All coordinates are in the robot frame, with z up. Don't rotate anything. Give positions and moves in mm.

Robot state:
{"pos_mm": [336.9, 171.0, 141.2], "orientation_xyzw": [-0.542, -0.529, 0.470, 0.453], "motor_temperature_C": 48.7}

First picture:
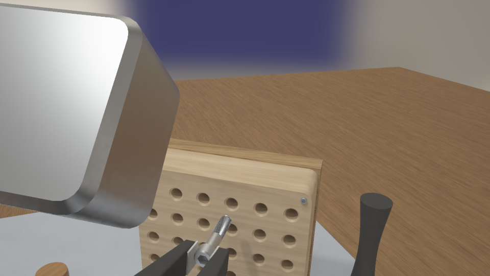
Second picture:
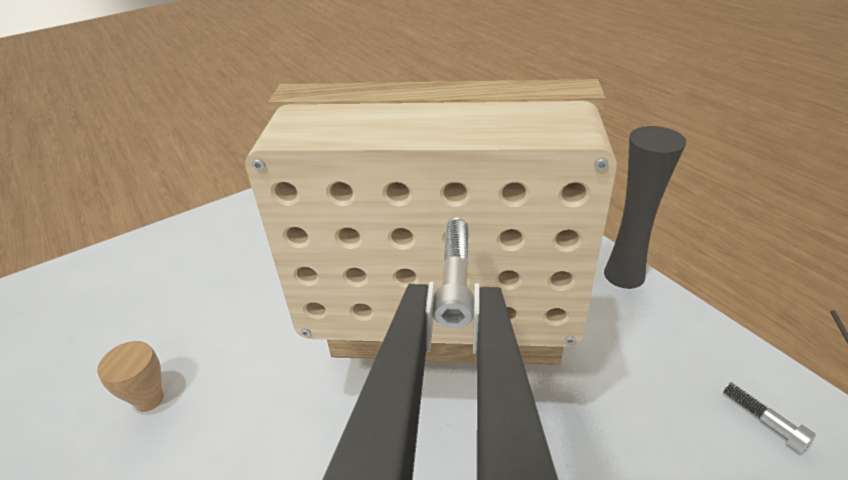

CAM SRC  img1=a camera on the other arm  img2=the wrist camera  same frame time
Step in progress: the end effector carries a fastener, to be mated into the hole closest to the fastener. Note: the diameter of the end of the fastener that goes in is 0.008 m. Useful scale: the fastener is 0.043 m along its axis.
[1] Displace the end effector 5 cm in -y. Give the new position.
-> [336.9, 121.0, 141.2]
